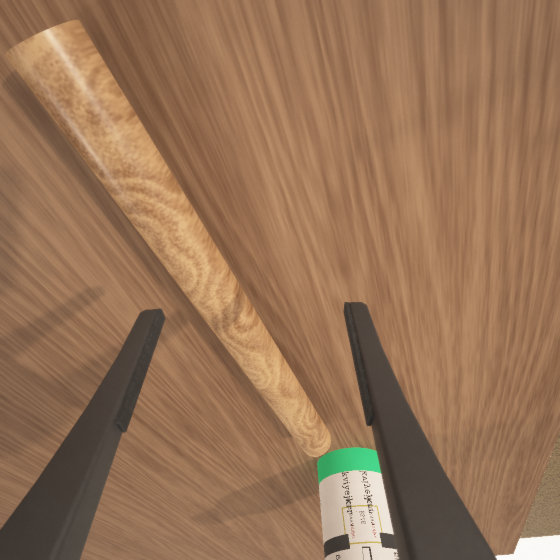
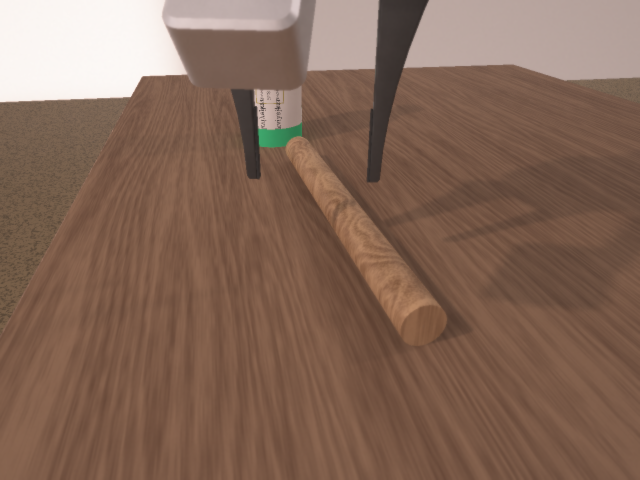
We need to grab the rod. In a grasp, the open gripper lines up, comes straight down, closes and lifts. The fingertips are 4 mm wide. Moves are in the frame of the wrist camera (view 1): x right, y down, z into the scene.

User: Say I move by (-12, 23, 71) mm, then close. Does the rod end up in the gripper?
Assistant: Yes.
